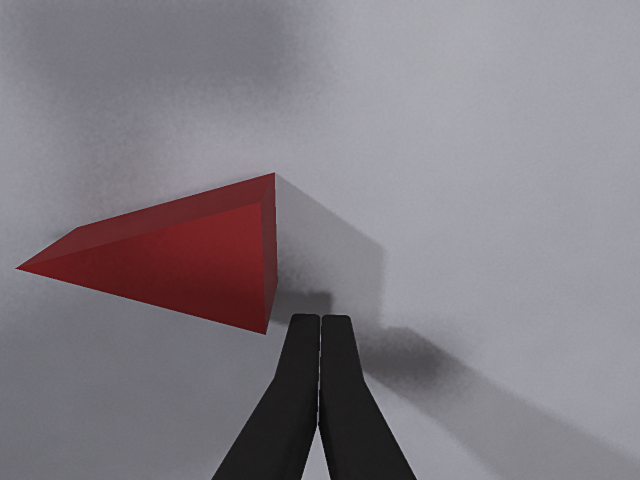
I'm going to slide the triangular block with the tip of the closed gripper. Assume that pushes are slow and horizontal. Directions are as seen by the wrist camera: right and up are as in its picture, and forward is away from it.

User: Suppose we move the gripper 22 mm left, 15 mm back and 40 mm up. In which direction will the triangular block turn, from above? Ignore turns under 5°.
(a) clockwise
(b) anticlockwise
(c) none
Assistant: b
